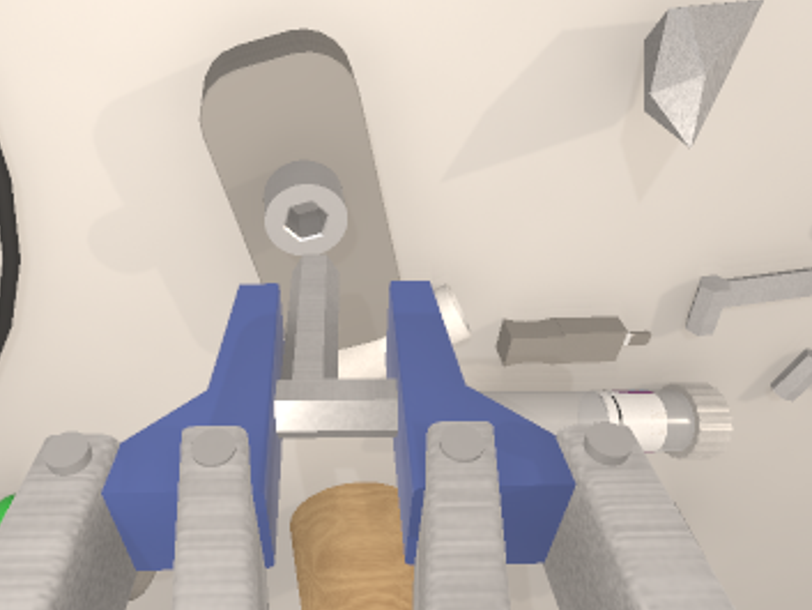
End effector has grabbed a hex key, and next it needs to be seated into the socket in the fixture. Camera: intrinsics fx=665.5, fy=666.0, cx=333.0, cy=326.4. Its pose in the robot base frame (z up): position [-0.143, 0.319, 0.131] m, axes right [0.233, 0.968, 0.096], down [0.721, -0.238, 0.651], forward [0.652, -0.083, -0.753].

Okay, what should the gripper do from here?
Swing the hex key's rear end 5.7° right and 3.3° to the far side, pivoting on its tip. Turn it 12.5° counterclockwise, as seen from its rear end. Move the hex key 0.5 mm left and 2.0 mm to the far side. Then guide it straight in.
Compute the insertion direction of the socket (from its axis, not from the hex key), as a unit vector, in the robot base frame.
[0.00, 0.00, -1.00]
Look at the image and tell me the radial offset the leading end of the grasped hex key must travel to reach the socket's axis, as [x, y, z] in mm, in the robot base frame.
[1.9, -0.8, 0.0]
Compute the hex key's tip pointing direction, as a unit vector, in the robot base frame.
[0.07, 0.09, -0.99]
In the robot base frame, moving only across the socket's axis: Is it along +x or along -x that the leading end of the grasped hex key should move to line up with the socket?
+x
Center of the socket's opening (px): (306, 221)
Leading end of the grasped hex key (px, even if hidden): (315, 270)
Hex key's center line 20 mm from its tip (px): (311, 347)
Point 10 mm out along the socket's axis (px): (310, 251)
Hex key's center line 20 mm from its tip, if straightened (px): (326, 351)
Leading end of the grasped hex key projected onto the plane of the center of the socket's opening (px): (308, 212)
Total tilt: 6.6°
